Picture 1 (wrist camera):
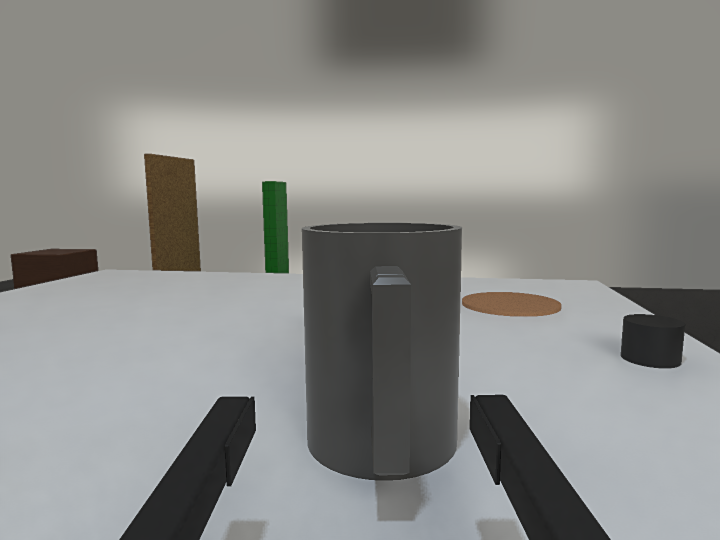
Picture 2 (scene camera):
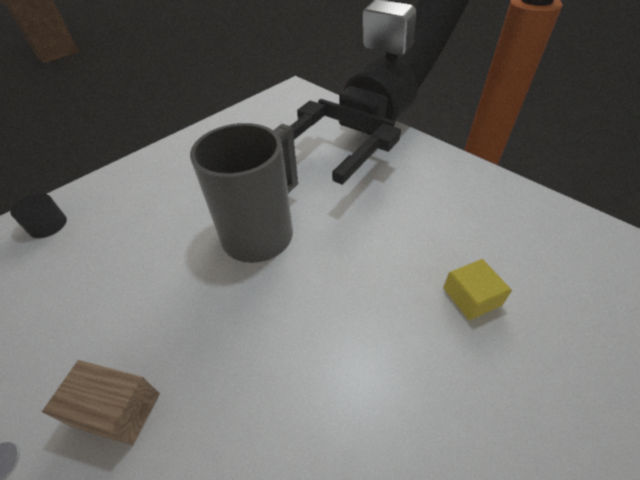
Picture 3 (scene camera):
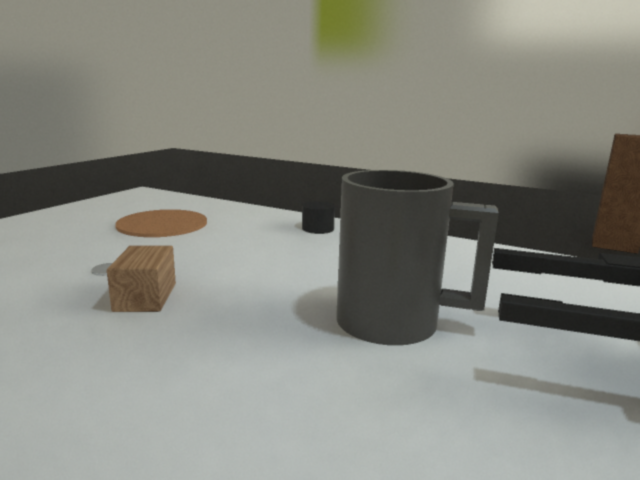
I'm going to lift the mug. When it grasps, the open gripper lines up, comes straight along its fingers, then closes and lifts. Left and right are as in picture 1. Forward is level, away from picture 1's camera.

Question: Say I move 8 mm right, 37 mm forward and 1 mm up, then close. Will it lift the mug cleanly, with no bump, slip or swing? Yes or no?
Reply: Yes

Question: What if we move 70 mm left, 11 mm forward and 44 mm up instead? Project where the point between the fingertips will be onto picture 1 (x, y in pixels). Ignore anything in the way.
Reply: (146, 272)

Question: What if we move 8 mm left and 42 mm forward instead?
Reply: (342, 367)

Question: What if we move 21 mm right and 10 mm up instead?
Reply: (430, 382)

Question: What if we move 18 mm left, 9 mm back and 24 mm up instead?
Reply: (301, 347)
